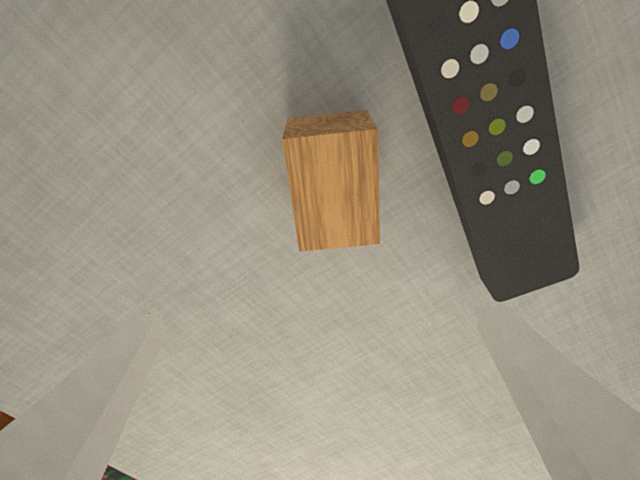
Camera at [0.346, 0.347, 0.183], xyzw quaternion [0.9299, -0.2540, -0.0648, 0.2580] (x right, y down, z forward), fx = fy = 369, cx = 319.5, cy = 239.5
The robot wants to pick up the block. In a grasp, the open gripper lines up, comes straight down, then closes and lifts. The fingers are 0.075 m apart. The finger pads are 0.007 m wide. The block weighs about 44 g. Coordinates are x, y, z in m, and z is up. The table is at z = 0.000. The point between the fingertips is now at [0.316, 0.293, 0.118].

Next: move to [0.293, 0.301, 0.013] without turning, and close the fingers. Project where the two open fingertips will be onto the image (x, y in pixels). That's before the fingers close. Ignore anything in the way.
[192, 180] and [345, 177]

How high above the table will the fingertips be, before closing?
0.013 m

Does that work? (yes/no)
no
